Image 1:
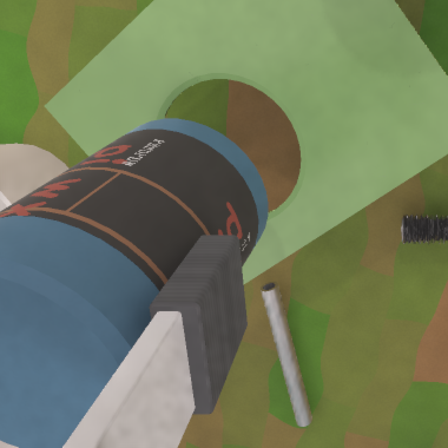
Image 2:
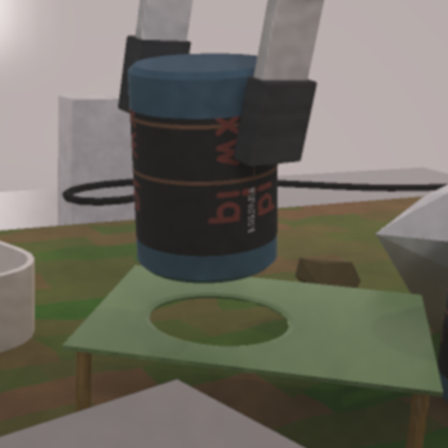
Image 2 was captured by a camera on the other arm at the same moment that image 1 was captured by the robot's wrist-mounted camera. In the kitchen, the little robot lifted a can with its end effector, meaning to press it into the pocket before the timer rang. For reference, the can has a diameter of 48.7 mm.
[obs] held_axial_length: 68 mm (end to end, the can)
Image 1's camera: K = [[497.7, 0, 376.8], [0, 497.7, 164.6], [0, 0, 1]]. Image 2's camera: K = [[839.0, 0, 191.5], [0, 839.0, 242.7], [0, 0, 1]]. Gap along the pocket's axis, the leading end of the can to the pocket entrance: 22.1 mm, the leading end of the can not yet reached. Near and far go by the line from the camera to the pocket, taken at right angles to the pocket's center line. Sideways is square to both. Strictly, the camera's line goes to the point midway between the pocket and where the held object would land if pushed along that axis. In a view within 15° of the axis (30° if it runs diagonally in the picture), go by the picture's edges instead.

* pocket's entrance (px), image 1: [228, 153]
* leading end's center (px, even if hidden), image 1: [192, 192]
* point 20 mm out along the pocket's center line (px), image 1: [200, 173]
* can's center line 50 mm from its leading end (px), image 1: [79, 305]
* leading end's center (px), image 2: [207, 259]
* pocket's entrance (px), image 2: [219, 317]
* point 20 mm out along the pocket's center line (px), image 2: [222, 263]
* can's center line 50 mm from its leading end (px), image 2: [204, 116]
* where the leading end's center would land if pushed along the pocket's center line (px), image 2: [203, 318]
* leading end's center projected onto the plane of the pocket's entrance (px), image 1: [224, 168]
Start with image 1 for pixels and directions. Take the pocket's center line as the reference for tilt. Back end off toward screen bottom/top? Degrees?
Toward screen bottom, 4.9°
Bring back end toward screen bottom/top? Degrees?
Toward screen top, 4.9°
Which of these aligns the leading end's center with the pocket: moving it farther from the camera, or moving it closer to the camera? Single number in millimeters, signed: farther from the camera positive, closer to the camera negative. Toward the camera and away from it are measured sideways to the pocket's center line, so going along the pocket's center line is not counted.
-5.0
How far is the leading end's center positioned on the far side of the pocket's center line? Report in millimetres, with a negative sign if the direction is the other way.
5.0
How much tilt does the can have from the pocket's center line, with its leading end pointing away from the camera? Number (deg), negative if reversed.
-3.3
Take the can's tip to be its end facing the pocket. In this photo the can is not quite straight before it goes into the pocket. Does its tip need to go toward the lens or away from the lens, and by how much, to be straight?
Away from the lens, 3.3°
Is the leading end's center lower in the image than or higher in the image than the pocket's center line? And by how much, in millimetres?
lower, 3.1 mm
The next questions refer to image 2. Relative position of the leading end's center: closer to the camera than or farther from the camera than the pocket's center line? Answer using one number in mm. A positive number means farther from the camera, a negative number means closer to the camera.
-2.3
